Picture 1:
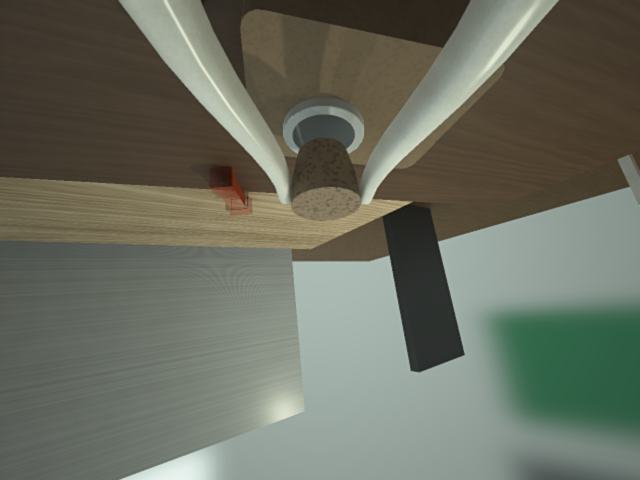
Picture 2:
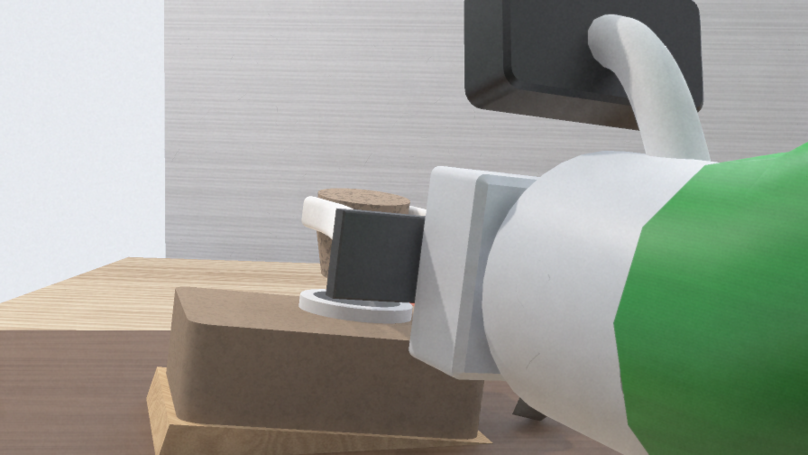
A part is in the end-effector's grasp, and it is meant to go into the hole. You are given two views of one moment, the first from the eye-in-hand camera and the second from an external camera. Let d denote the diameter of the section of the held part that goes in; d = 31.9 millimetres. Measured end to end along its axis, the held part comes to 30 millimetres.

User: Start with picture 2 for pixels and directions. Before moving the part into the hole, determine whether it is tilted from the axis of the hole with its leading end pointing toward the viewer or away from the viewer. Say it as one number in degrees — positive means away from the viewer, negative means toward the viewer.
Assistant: 6
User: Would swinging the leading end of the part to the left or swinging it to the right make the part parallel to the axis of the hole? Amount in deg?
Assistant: 1 degree left
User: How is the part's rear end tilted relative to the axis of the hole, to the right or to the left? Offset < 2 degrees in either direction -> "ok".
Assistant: ok
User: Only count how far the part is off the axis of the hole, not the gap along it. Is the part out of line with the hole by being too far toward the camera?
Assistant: No
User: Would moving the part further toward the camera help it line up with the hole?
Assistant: Yes
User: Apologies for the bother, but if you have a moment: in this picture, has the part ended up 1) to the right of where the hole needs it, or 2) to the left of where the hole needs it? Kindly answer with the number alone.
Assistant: 2
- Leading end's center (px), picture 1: x=322, y=155
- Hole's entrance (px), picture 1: x=323, y=137
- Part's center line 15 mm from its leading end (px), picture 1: x=324, y=180
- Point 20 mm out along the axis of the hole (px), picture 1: x=323, y=172
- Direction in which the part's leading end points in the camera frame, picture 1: [-0.06, -0.93, 0.36]
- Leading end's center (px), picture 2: x=356, y=276
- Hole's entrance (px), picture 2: x=356, y=298
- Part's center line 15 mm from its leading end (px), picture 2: x=360, y=236
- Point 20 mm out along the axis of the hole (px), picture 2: x=363, y=244
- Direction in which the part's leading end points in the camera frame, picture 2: [-0.11, 0.98, 0.18]
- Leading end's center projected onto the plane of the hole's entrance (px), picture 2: x=353, y=296
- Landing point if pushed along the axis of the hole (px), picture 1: x=322, y=142
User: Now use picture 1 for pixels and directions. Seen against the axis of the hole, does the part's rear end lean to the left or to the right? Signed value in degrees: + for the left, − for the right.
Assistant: -3
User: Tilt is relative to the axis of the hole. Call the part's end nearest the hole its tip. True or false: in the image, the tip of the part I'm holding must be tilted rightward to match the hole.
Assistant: True
